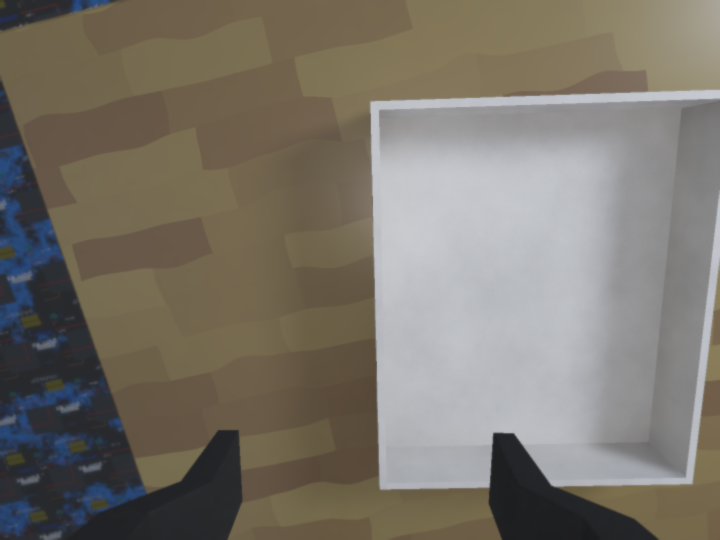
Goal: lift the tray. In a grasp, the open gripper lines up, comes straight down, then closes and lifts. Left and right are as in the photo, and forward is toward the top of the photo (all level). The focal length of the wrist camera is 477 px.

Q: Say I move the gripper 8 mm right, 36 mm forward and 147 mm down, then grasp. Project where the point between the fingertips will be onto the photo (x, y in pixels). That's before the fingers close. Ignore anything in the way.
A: (379, 259)

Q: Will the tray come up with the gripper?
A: Yes.
